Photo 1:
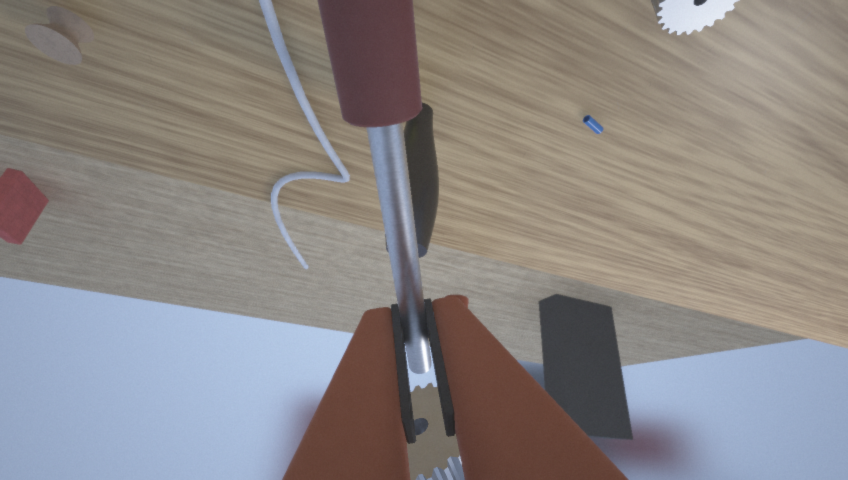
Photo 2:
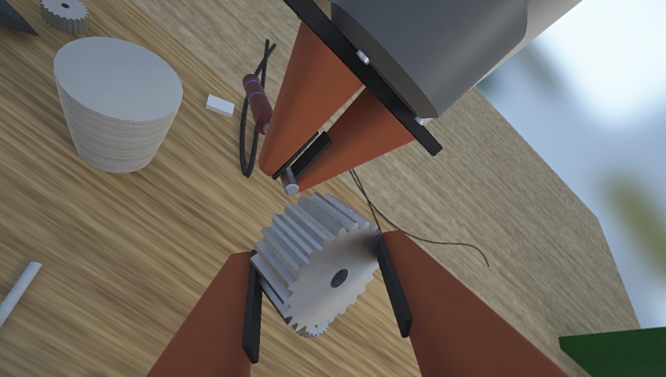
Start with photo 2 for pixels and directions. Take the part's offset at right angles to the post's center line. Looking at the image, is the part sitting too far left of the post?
Yes
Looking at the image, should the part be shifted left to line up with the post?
No
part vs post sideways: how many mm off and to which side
2.7 mm, left
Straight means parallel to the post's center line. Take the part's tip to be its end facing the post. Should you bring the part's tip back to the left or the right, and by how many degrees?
The right, 20°
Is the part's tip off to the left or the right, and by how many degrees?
The left, 20°
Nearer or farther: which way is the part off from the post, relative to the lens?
Nearer
